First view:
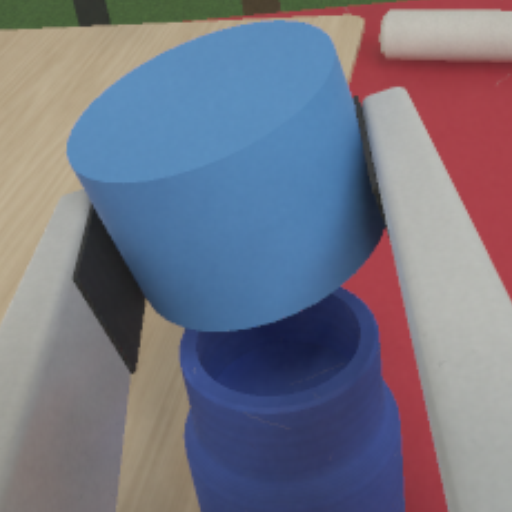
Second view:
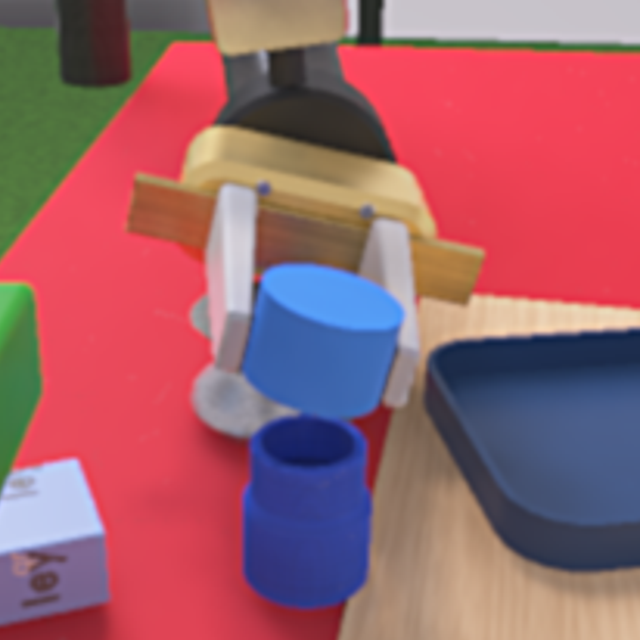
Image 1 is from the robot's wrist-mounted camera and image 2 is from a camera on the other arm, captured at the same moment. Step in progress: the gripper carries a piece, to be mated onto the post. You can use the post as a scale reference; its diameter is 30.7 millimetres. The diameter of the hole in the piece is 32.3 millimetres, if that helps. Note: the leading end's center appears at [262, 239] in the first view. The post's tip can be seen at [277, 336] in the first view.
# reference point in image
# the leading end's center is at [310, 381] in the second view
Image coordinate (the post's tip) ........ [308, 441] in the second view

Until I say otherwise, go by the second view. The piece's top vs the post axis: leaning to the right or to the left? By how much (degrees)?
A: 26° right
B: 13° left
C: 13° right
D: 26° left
C
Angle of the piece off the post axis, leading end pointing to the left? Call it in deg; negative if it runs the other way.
13
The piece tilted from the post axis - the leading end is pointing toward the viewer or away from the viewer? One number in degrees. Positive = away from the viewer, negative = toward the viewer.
-2
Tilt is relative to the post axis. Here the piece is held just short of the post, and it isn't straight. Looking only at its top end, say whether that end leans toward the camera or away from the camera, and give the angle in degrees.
Away from the camera, 2°
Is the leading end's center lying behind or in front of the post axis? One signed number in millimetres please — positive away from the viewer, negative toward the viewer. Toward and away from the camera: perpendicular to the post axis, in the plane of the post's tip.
-0.2
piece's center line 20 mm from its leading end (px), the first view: [210, 122]
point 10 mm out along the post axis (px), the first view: [269, 284]
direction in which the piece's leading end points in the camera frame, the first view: [0.35, 0.76, 0.54]
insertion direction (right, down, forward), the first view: [0.13, 0.82, 0.56]
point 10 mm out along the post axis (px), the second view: [309, 408]
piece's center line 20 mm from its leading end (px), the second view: [329, 311]
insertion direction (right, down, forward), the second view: [-0.01, 0.89, 0.45]
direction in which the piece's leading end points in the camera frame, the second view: [-0.23, 0.88, 0.42]
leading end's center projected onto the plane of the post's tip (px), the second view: [308, 441]
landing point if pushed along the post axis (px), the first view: [277, 335]
